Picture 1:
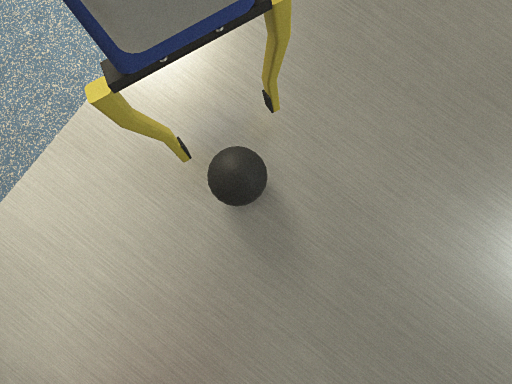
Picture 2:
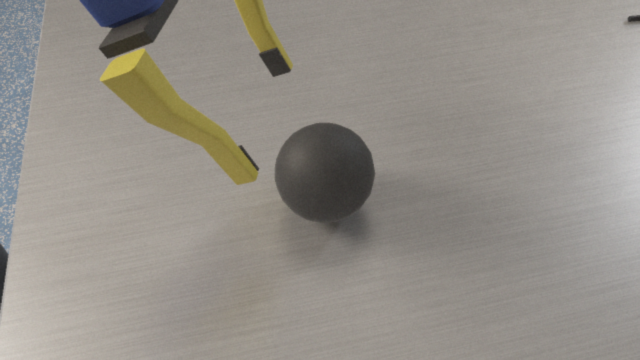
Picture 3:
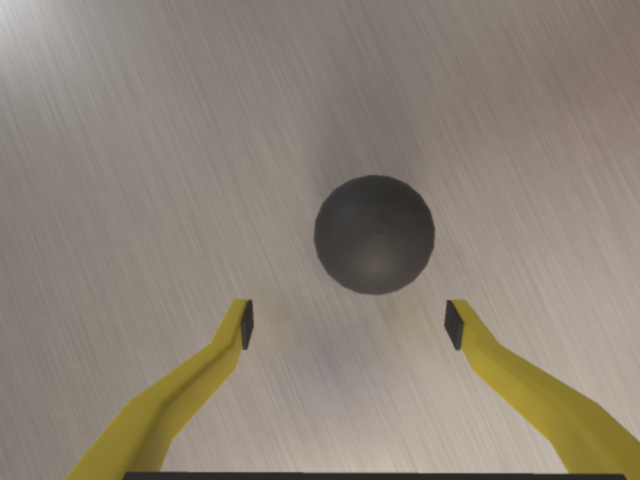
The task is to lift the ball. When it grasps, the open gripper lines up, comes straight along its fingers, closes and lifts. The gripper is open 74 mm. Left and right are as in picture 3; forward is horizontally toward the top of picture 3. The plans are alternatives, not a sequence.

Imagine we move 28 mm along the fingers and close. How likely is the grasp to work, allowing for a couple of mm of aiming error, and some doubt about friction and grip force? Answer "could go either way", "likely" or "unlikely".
unlikely

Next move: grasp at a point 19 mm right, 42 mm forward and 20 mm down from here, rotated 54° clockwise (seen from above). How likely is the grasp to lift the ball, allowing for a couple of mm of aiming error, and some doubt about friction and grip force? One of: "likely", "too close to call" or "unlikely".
likely

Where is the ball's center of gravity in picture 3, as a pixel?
(373, 235)

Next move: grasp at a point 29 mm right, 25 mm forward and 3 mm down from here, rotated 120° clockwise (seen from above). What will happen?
It slips out of the fingers as they lift.

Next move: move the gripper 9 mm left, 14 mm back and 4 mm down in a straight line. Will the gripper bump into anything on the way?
No

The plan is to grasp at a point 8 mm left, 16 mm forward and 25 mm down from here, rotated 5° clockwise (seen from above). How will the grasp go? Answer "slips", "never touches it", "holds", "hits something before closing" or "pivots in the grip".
hits something before closing

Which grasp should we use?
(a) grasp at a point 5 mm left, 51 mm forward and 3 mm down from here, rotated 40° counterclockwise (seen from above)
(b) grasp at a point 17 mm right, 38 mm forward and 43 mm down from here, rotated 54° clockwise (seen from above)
(b)

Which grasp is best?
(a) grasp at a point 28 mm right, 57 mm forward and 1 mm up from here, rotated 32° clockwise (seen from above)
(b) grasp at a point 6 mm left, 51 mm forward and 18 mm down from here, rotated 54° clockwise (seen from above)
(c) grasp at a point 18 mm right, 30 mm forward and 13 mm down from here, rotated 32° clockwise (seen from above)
(c)

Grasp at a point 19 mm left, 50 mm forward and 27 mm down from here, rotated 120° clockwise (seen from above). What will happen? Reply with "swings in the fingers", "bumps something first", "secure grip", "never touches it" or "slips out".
never touches it

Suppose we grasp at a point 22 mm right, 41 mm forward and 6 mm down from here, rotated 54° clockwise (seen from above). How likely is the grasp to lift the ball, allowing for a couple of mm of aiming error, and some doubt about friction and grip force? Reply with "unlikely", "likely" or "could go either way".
could go either way

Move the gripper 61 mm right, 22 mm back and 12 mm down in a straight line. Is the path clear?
Yes

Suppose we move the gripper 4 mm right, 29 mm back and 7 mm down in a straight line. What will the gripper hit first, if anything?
Nothing
